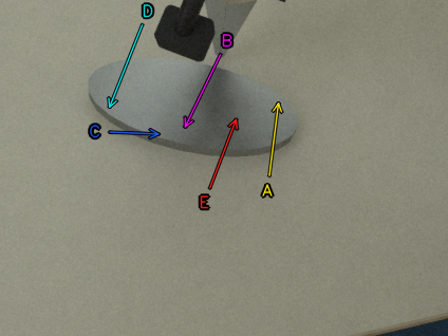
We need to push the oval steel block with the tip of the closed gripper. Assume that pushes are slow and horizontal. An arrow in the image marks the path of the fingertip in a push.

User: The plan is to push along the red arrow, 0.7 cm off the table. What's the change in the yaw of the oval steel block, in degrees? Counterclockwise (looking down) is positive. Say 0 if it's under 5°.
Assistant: 22
